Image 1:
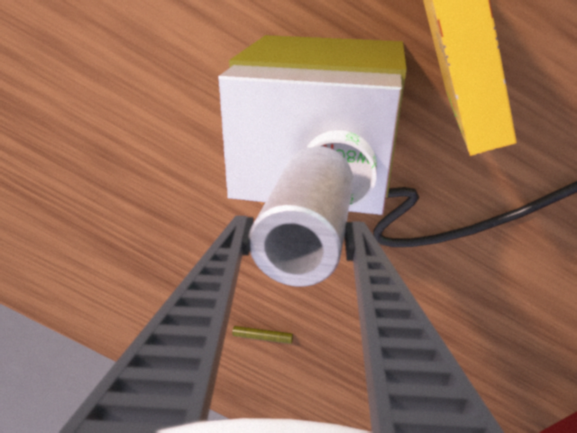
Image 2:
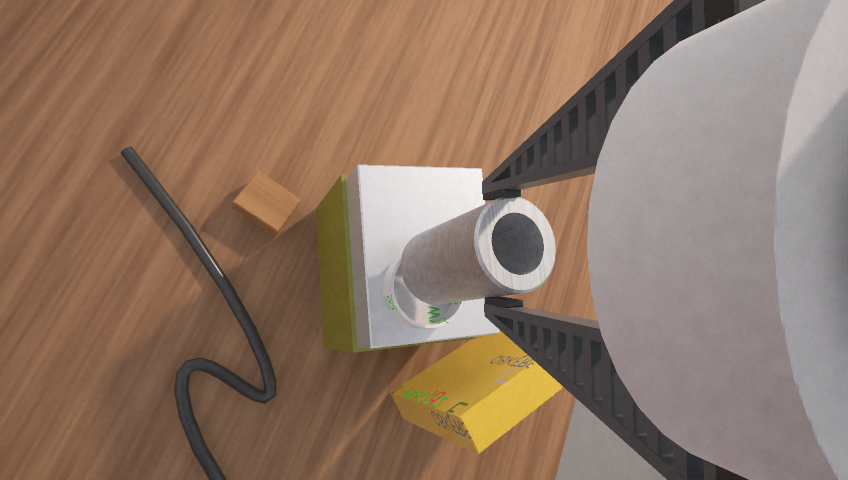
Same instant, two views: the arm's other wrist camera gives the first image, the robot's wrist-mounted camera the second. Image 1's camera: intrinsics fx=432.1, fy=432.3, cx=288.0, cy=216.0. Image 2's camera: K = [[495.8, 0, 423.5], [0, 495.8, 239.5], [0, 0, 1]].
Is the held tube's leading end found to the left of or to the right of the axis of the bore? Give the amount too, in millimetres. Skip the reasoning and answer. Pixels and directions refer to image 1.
7.1 mm left
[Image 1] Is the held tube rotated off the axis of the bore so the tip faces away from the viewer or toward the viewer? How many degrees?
4° away
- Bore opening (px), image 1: (336, 175)
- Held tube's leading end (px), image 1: (318, 179)
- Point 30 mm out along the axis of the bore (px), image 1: (328, 211)
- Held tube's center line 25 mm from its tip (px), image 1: (308, 206)
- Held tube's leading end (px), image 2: (434, 267)
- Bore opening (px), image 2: (429, 286)
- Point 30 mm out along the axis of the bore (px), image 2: (462, 279)
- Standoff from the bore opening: 5.9 mm
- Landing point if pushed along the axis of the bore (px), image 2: (429, 268)
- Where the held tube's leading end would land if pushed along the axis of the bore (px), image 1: (320, 173)
